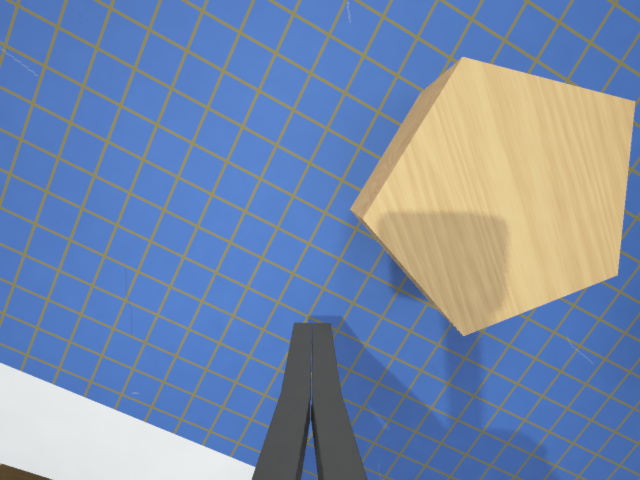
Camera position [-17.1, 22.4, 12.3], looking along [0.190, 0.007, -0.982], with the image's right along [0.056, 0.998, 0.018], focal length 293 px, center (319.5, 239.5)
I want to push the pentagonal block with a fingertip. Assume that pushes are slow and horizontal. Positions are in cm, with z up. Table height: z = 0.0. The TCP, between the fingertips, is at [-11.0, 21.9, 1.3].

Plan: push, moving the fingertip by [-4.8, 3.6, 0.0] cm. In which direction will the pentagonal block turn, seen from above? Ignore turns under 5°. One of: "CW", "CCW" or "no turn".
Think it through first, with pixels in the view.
The push goes from [312, 336] to [400, 213].
In the view, it goes mostly up.
The center of mass is at [478, 201]. Projected to the push's height, it's at [473, 200].
The push's line passes left of the center of mass.
Pushing up, left of the center of mass, turns it clockwise.
Answer: CW

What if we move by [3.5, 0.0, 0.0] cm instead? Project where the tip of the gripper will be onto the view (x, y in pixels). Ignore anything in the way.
[317, 411]

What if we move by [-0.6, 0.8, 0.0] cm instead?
[332, 321]

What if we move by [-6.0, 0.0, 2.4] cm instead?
[298, 186]

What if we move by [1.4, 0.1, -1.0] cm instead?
[317, 352]
